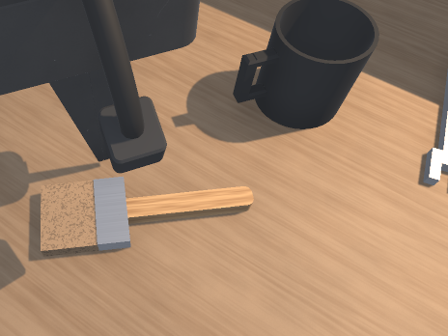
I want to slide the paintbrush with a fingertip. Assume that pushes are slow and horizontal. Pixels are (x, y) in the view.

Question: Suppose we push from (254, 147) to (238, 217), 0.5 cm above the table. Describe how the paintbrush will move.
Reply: It slides, and turns clockwise by about 15° (seen from above).
